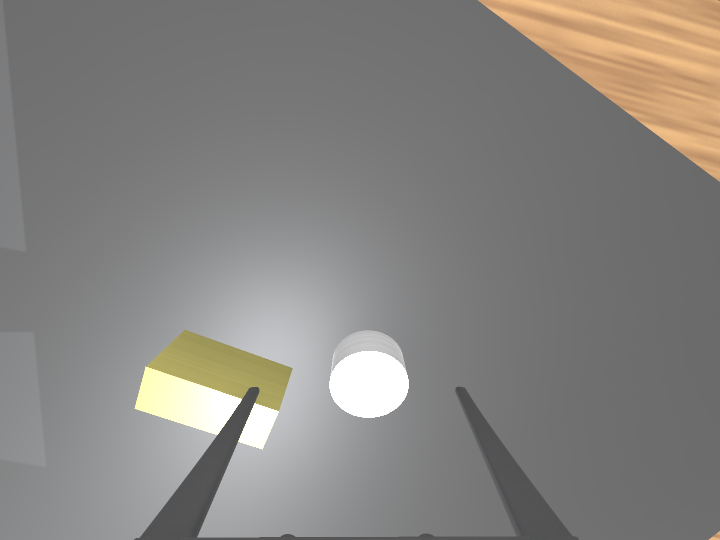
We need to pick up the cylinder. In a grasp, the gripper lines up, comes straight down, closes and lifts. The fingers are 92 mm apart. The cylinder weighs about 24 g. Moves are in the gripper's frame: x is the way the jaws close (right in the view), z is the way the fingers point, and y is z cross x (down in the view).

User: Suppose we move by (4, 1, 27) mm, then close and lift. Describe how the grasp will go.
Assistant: It's held firmly, and lifts cleanly.

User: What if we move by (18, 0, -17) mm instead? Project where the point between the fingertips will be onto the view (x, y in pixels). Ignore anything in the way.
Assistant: (400, 417)
